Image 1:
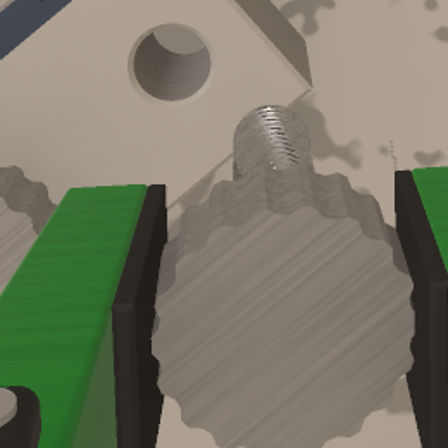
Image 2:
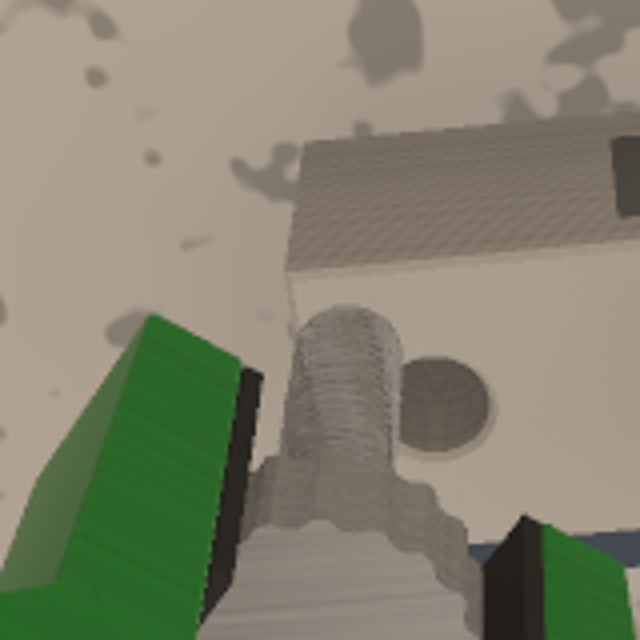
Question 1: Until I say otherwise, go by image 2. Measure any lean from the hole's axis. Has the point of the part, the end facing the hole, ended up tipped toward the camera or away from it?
Away from it
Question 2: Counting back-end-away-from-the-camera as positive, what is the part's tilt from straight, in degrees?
-2 degrees
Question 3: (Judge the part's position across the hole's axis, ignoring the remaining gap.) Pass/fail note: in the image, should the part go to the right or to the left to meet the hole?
To the right
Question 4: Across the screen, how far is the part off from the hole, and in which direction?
8.3 mm to the left
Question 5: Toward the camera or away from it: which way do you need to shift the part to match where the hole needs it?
Away
